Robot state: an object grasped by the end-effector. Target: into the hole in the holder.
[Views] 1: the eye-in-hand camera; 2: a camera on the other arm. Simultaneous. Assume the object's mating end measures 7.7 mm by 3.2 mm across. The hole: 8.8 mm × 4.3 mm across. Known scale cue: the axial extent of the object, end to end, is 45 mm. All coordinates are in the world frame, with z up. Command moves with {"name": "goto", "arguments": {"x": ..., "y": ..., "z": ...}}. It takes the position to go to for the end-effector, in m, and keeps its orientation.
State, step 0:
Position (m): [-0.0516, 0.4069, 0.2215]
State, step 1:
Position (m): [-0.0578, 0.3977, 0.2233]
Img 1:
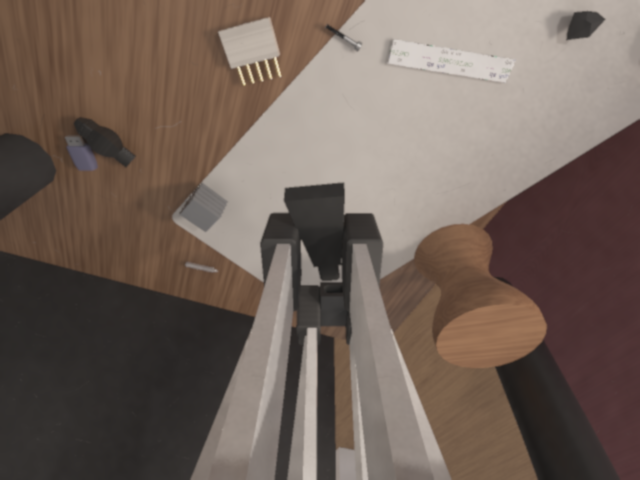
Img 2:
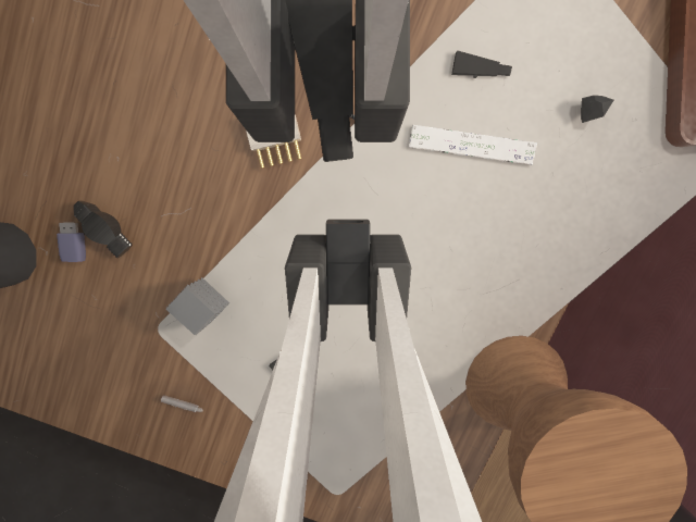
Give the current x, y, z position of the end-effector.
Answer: [-0.0578, 0.3977, 0.2233]
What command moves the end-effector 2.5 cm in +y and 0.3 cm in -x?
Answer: {"name": "goto", "arguments": {"x": -0.0608, "y": 0.4227, "z": 0.2233}}
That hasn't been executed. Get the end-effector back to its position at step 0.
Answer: {"name": "goto", "arguments": {"x": -0.0516, "y": 0.4069, "z": 0.2215}}
